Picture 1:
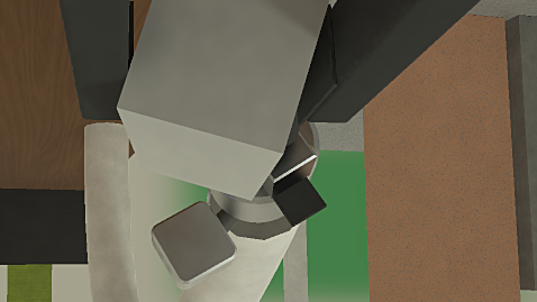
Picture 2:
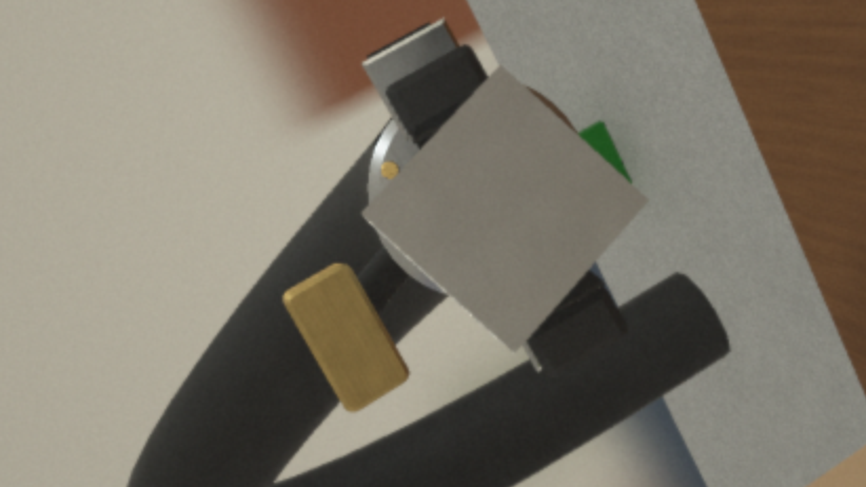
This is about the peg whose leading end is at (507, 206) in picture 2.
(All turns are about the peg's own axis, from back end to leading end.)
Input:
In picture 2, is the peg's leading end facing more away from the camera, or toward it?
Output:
Toward
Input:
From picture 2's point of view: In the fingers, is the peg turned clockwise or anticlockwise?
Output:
Anticlockwise
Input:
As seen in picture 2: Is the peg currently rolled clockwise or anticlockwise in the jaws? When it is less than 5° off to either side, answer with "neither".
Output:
Anticlockwise
